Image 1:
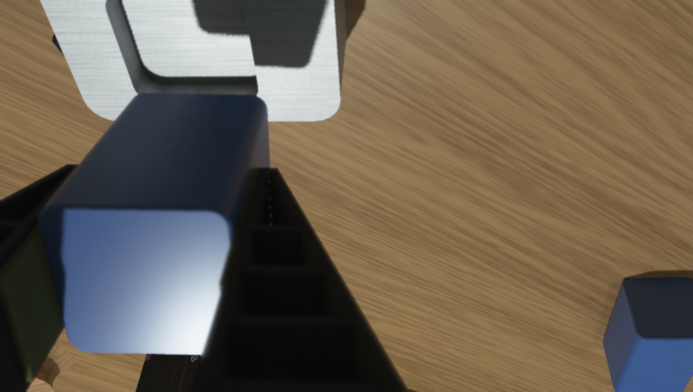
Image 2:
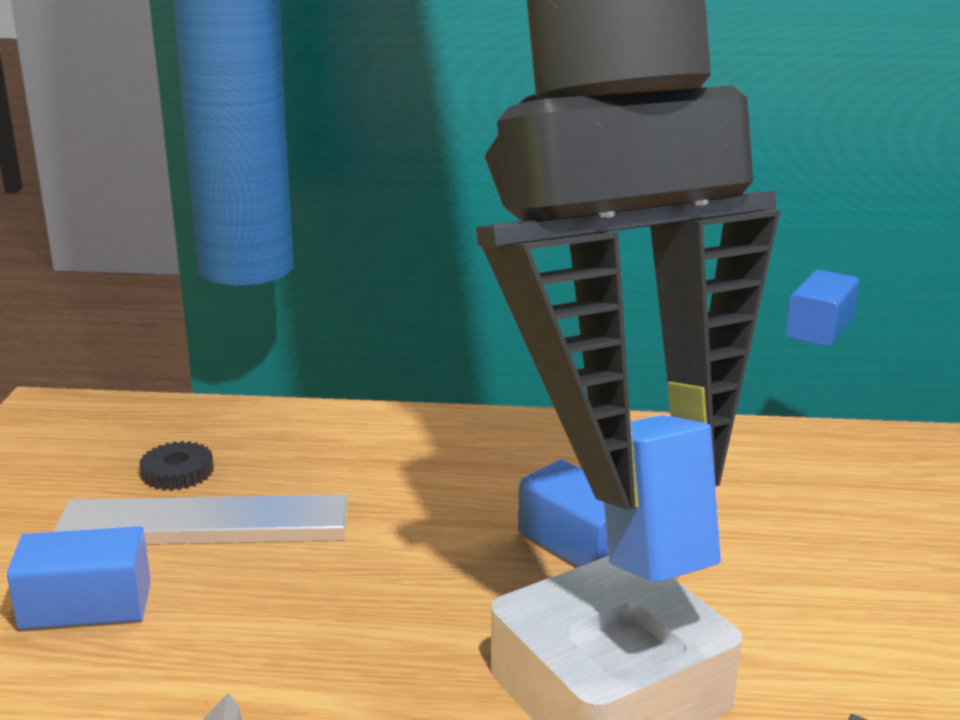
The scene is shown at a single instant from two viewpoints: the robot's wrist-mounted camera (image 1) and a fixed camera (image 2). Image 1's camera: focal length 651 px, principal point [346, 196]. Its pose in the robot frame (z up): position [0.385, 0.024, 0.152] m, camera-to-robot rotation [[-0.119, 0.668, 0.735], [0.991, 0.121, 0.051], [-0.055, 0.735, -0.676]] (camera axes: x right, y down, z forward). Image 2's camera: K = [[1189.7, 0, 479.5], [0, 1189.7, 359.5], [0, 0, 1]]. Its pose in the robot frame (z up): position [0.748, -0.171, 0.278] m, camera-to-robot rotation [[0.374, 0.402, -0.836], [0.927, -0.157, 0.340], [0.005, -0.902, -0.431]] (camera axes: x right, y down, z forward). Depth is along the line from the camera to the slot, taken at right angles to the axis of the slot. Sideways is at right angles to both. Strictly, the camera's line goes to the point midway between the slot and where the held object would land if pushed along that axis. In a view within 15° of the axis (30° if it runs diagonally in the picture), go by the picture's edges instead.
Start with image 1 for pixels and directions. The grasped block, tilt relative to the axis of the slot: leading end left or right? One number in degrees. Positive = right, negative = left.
5
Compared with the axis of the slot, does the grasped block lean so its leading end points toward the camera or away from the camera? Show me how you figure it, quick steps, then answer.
Leading end at [204, 155]
30 mm back along its center line: [168, 234]
If it were straight, that would be at [169, 274]
The difference has a component of 31.1 px toward the camera
At about 3.43 px/mm, that's 31.1 / 3.43 = 9.1 mm
Its back end leans asin(9.1 / 30) = 18° that way, so its leading end points away from the camera
Answer: away
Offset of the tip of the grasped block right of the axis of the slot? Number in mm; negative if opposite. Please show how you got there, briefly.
Leading end at [204, 155], slot at [185, 50]
Gap along the axis ≈ 29.6 mm
Pushed straight in, it lands at [229, 68]
Its miss has a component of 47.5 px right
Scale that way ≈ 4.43 px/mm
Offset = 47.5 / 4.43 = 10.7 mm
Answer: 10.7
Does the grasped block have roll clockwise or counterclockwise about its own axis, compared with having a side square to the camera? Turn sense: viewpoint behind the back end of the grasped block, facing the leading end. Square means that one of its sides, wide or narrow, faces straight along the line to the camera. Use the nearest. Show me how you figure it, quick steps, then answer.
Across its leading end, its midline runs from [141, 154] to [267, 156]
Square to the camera, that would run from [144, 128] to [262, 181]
So it's rolled about 26° counterclockwise
Answer: counterclockwise
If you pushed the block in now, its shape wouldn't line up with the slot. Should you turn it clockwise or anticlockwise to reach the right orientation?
Turn it anticlockwise.
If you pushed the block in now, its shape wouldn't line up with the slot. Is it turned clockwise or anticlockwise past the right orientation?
It's turned clockwise past it.
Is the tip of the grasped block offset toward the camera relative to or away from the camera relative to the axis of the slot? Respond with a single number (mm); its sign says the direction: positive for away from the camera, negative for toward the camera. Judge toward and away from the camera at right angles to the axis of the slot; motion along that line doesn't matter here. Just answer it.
0.3
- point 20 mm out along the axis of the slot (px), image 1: [164, 106]
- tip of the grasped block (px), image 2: [664, 563]
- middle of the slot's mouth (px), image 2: [625, 639]
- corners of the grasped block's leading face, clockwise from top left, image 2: [607, 563], [673, 545], [723, 563], [655, 583]
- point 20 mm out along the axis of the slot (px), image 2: [629, 589]
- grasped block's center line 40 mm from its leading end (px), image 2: [653, 440]
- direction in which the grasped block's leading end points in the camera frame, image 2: [0.11, 0.98, 0.14]
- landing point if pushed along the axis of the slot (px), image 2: [658, 638]
